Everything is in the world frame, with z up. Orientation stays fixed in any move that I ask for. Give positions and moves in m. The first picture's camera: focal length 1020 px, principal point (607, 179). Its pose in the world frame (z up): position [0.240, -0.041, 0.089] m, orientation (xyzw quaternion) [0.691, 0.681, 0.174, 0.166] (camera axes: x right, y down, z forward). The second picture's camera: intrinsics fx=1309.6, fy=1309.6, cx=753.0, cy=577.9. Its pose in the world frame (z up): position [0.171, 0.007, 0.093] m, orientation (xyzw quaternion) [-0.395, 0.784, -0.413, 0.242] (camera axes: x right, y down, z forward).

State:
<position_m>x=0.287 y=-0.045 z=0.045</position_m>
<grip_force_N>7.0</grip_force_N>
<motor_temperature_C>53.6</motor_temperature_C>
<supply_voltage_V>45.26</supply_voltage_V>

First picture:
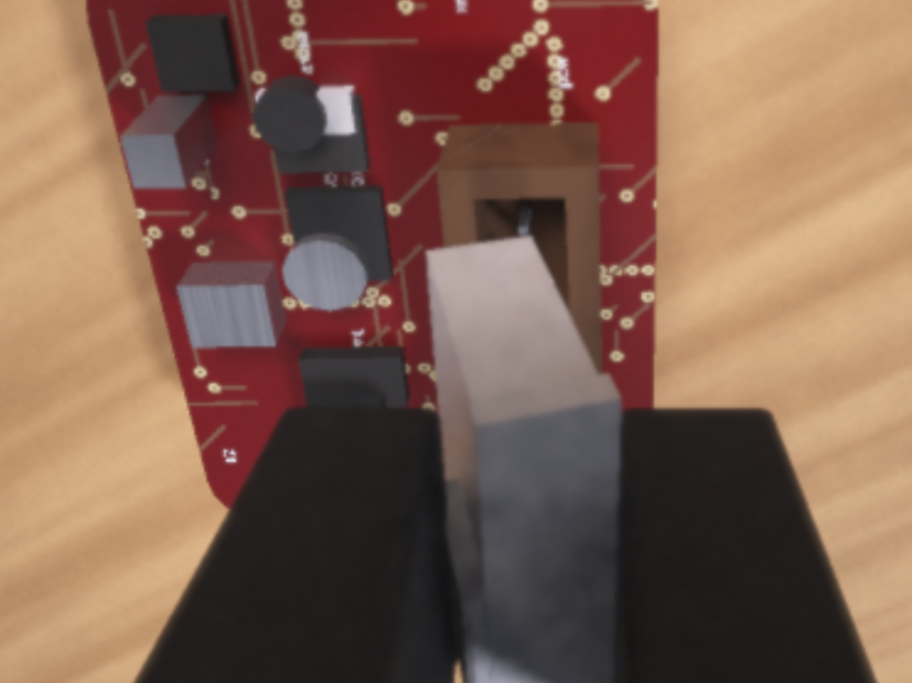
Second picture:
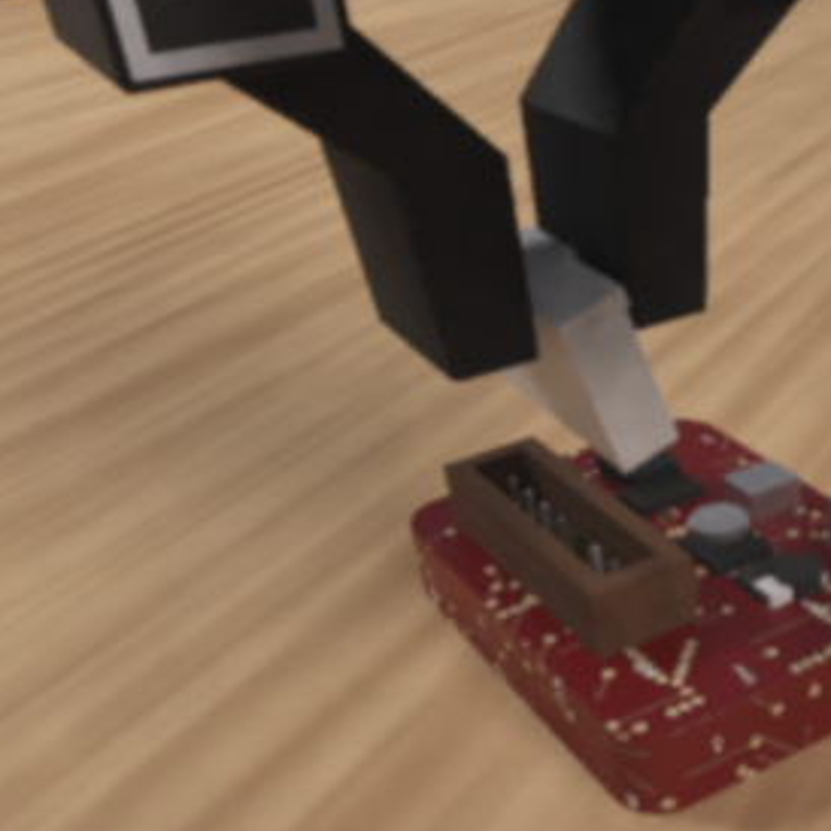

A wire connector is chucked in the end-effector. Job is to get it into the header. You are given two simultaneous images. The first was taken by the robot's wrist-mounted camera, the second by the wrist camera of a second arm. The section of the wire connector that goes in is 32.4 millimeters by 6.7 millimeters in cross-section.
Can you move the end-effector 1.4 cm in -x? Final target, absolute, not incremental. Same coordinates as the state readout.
x=0.273 y=-0.045 z=0.045
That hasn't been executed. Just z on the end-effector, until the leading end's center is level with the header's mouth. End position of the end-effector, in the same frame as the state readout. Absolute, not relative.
x=0.287 y=-0.045 z=0.030
